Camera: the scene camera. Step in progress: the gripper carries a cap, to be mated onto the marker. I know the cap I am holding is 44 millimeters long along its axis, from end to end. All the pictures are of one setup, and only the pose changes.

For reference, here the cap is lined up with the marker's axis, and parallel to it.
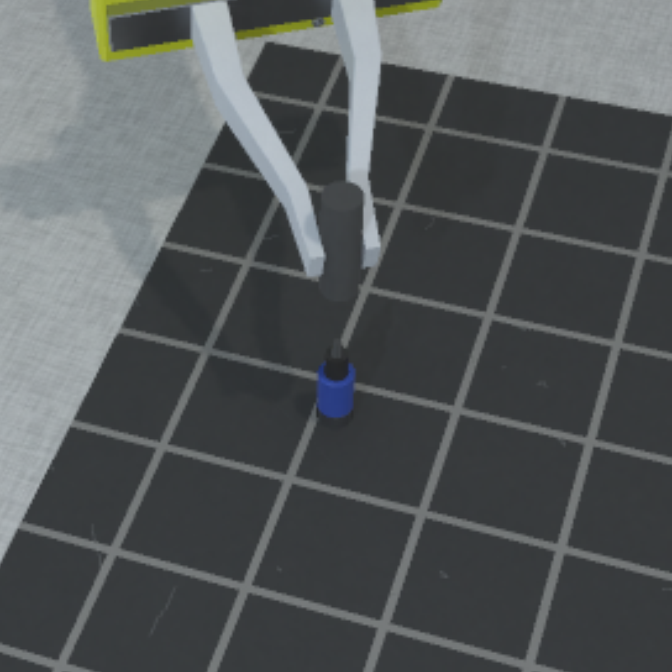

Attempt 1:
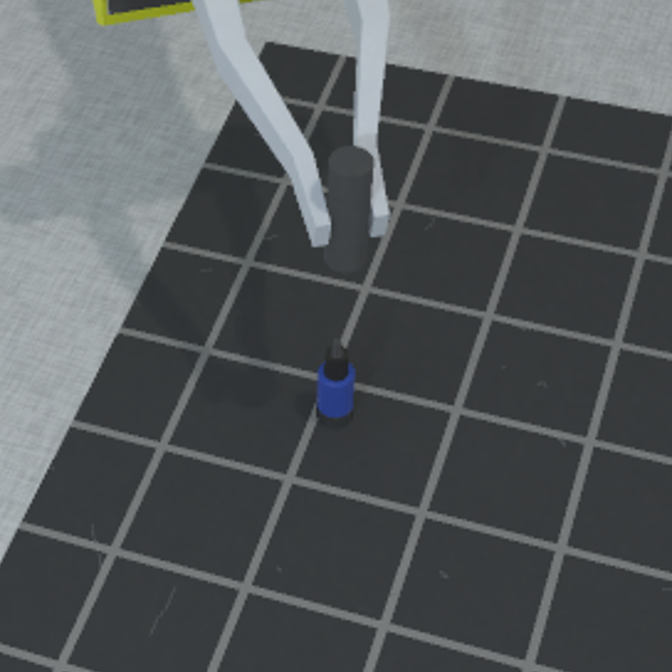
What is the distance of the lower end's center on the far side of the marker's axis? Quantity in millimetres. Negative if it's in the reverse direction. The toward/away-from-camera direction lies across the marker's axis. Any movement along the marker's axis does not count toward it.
-8
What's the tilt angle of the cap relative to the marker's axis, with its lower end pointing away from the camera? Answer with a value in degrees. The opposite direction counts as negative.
+1

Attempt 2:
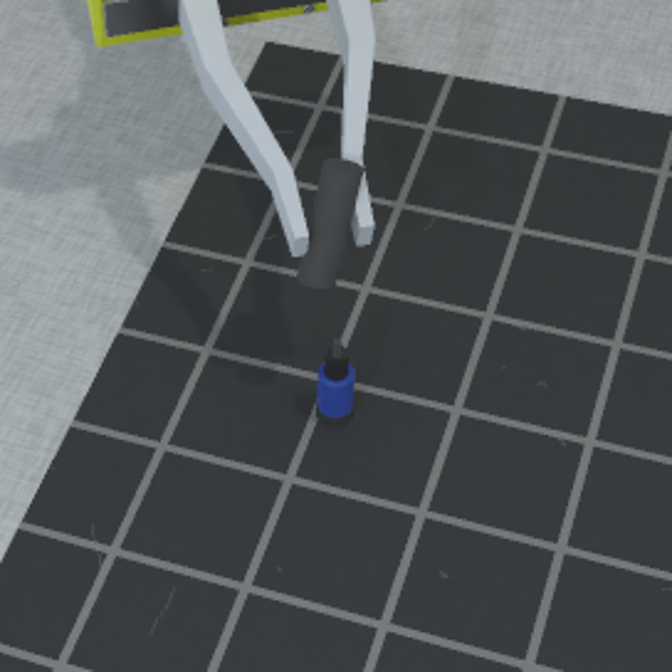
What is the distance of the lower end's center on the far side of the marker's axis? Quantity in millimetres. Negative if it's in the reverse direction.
+7
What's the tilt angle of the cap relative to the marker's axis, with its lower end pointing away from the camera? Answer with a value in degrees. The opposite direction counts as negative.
-23

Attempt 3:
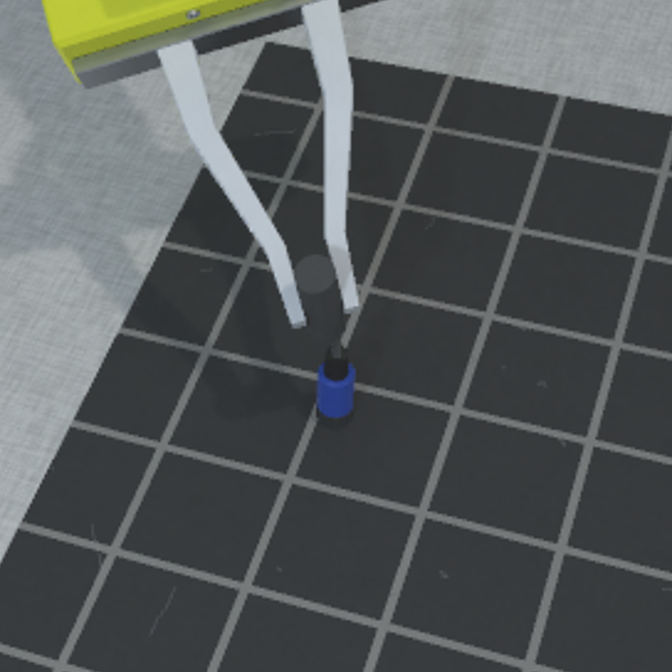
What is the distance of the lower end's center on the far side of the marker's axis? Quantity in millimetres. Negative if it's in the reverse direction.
+1
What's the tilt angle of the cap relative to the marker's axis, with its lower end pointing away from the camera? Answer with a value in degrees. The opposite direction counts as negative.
+19

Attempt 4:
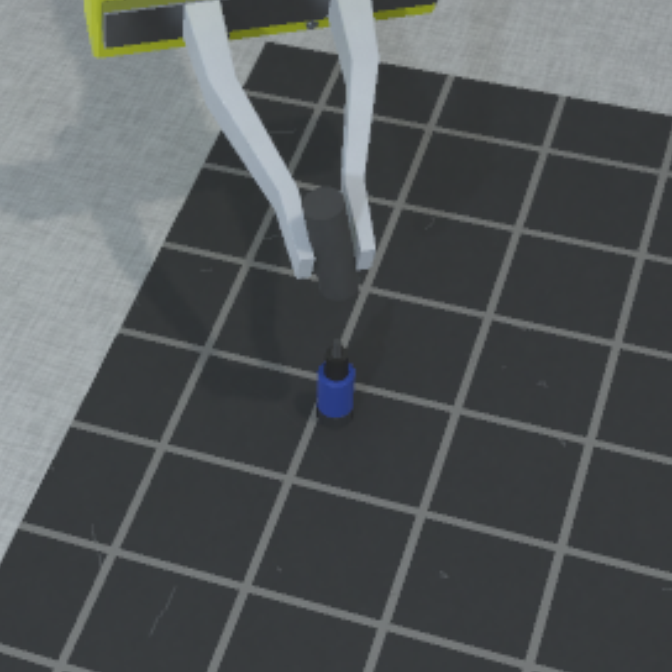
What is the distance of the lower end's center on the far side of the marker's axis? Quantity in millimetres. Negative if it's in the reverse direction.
0
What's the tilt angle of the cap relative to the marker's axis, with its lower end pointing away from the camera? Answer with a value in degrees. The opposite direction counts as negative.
+6

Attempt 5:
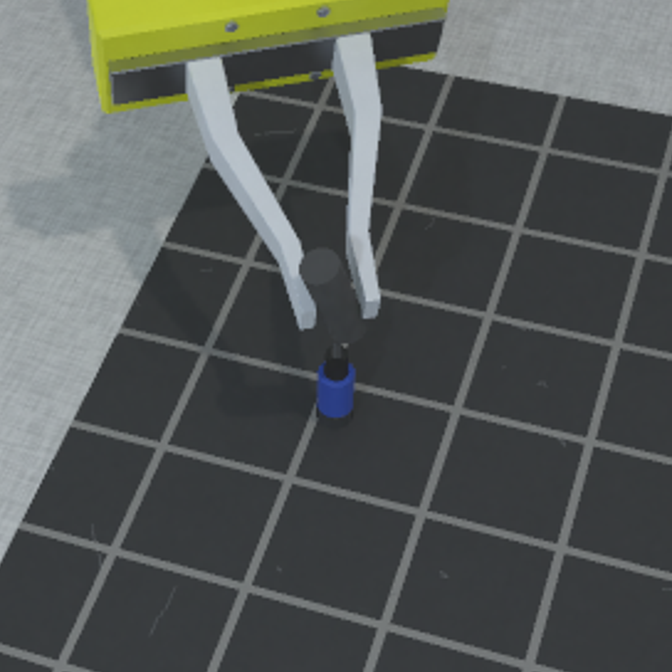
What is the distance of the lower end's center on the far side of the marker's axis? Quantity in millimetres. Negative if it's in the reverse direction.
-1
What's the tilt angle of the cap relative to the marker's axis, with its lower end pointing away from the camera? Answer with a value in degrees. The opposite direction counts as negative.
+14
